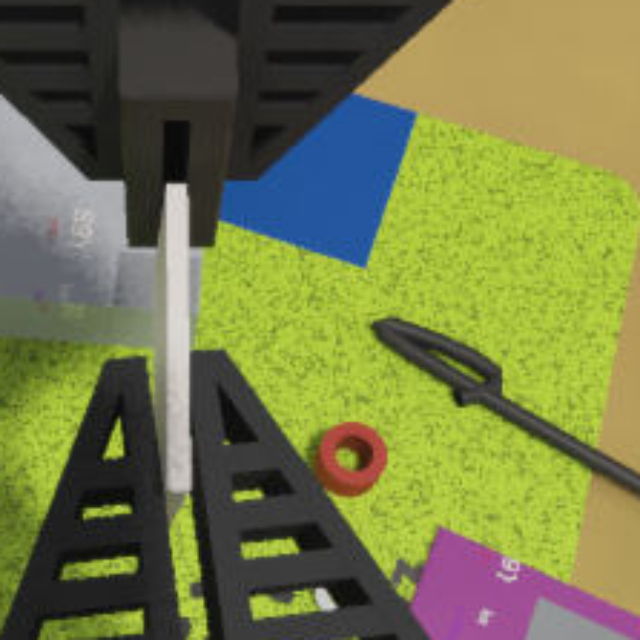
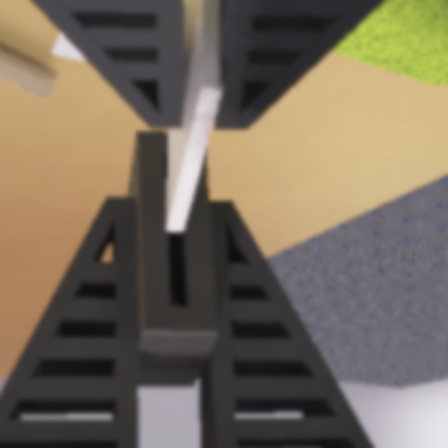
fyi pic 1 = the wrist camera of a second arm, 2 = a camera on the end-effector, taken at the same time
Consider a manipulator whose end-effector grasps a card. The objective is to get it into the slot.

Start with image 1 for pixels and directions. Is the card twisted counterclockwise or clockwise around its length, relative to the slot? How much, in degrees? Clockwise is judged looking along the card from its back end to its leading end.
Clockwise, 3°
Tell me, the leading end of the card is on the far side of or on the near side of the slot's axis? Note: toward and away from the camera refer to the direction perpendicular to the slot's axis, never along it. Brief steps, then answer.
Image 1: leading end at (168, 233), slot at (174, 185)
Image 2: leading end at (175, 158), slot at (175, 226)
Let g be the gap along the axis, d the offset away from image 1's camera, and s the offset to the right in image 1
s ≈ -0.7 mm
In image 1 it looks 5.4 mm out along the axis: 0.88 g + 0.47 d = 5.4
In image 2 it looks 9.6 mm out along the axis: 0.49 g + 0.84 d - 0.25 s = 9.6
Solving: g = 0.2 mm, d = 11.1 mm
Answer: Far side
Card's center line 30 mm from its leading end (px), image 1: (169, 492)
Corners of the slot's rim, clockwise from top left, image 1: (163, 121), (191, 121), (182, 236), (160, 236)
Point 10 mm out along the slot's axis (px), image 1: (175, 274)
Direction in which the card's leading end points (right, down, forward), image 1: [0.00, -0.96, 0.29]
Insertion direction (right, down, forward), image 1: [0.00, -0.96, 0.29]
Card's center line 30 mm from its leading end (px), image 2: (208, 14)
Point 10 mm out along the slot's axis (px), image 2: (185, 190)
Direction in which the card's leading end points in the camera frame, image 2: [-0.14, 0.38, 0.91]
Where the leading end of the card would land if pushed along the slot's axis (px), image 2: (175, 158)
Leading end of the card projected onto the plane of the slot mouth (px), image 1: (168, 232)
